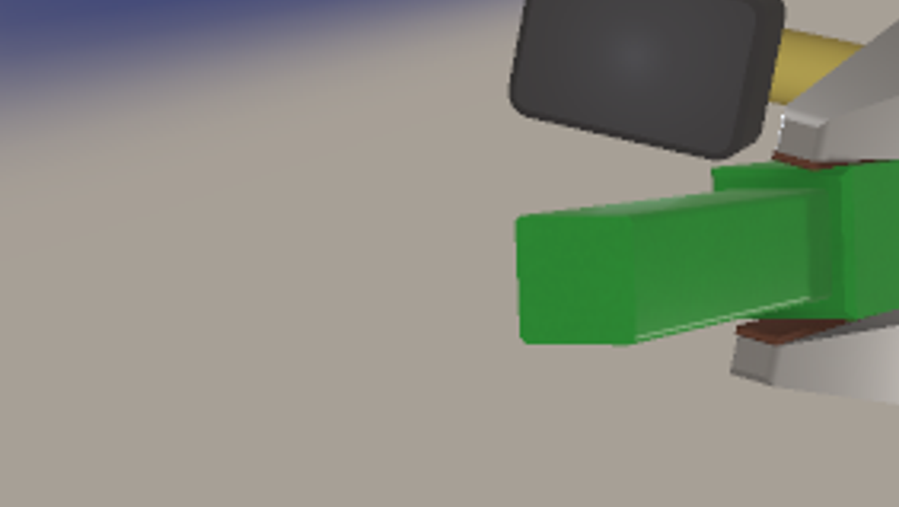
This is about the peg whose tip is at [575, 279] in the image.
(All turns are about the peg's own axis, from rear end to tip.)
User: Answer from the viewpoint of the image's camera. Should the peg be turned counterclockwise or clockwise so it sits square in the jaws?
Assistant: clockwise
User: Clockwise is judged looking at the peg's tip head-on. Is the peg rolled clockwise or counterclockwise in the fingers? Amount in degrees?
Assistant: 15° counterclockwise
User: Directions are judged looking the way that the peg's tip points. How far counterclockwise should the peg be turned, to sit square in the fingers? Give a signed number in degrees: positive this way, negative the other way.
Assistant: 15
